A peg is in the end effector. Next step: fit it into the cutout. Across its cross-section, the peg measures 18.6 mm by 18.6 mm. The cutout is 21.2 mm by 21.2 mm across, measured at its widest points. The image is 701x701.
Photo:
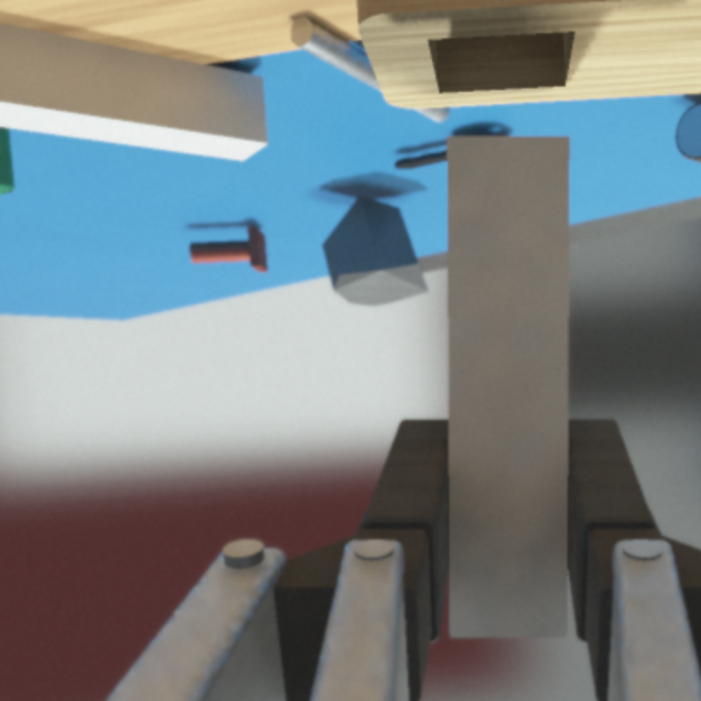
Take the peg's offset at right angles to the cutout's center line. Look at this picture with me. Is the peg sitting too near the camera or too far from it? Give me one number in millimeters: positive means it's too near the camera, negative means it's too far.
-5 mm
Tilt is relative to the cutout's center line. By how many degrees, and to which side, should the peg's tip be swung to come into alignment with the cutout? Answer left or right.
3 degrees, left
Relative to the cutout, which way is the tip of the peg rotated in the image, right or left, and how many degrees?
Right, 3 degrees
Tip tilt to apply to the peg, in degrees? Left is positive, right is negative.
+3°
